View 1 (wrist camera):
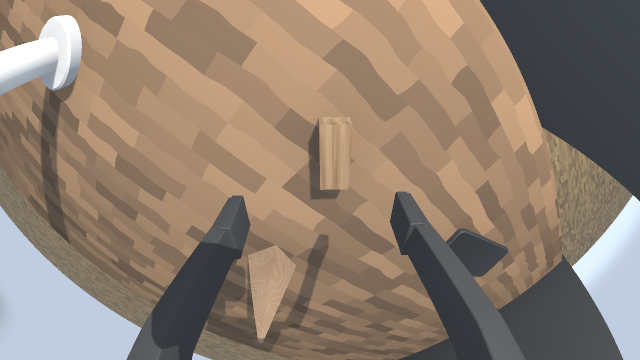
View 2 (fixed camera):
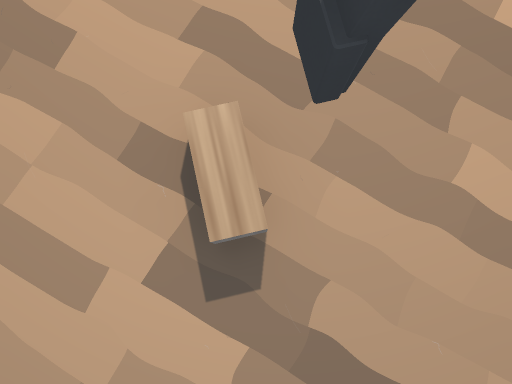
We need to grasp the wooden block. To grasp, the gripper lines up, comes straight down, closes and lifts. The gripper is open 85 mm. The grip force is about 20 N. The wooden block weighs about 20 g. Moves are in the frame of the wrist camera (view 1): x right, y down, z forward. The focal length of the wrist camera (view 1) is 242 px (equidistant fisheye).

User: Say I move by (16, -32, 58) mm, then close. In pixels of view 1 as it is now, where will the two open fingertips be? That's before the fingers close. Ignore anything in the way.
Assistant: (287, 163) and (390, 161)

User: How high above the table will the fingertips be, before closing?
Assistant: 28 mm

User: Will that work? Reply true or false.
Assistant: false
